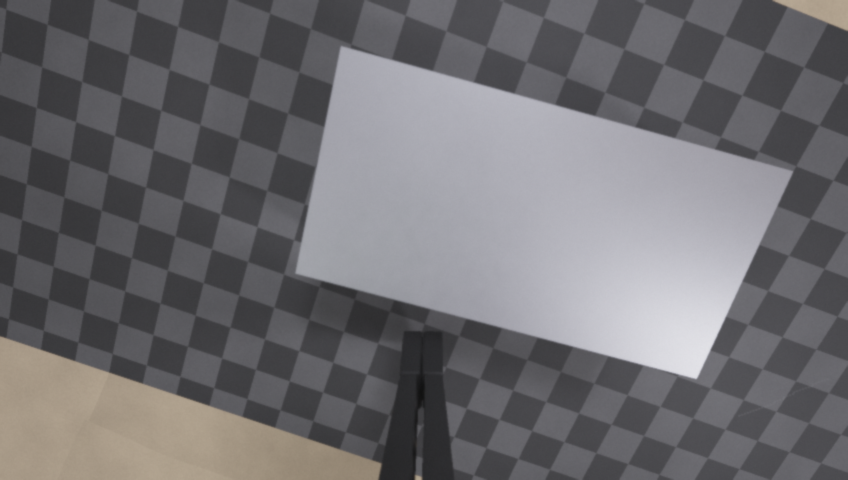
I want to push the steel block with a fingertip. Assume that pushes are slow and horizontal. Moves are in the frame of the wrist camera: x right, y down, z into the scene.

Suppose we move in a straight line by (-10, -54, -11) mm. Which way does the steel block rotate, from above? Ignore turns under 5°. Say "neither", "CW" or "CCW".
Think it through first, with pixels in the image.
The push goes from (423, 349) to (390, 186).
In the image, it goes mostly up.
The center of mass is at (516, 214). Projected to the push's height, it's at (512, 212).
The push's line passes left of the center of mass.
Pushing up, left of the center of mass, turns it clockwise.
Answer: CW
